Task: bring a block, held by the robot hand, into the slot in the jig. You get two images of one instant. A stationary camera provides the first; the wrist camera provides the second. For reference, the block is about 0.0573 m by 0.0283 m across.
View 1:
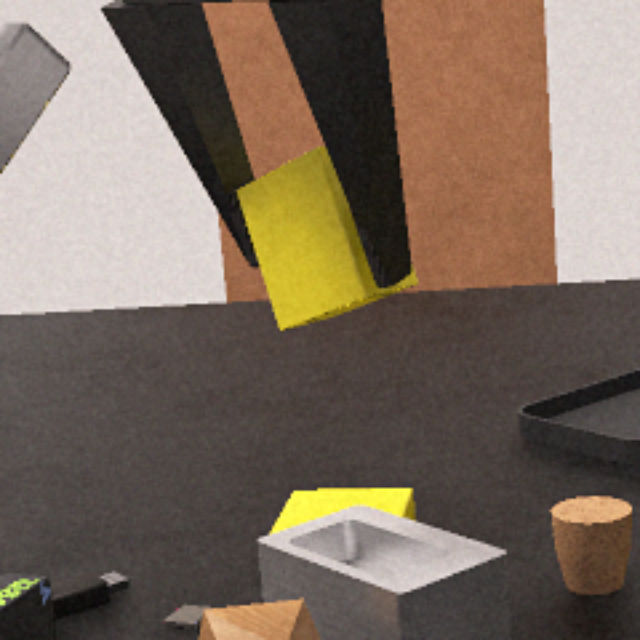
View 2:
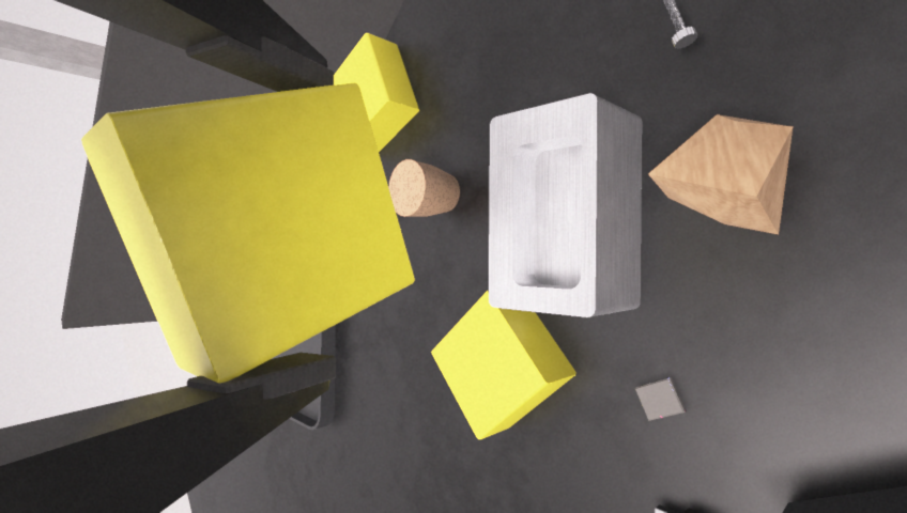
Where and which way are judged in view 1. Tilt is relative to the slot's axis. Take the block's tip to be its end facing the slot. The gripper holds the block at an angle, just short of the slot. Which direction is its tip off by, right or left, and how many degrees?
Right, 13 degrees

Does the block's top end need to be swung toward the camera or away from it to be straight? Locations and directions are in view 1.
The top end needs to be swung toward the camera.

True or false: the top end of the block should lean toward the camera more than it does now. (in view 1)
True
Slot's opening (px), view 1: (367, 547)
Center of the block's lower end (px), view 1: (348, 308)
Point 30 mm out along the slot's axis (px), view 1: (362, 475)
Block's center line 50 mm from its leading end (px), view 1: (309, 183)
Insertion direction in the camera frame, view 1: [0.08, 0.96, 0.26]
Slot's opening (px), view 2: (545, 214)
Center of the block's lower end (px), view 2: (359, 192)
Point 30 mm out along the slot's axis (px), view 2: (502, 209)
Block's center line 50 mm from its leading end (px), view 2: (185, 248)
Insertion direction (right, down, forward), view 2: [0.70, 0.00, 0.71]
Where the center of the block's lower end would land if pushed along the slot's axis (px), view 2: (545, 213)
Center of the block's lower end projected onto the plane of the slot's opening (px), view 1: (367, 547)

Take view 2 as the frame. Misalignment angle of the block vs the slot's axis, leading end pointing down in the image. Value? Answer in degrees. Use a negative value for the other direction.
-20

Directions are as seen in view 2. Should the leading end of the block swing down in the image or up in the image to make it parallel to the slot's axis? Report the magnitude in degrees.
Down, 20 degrees
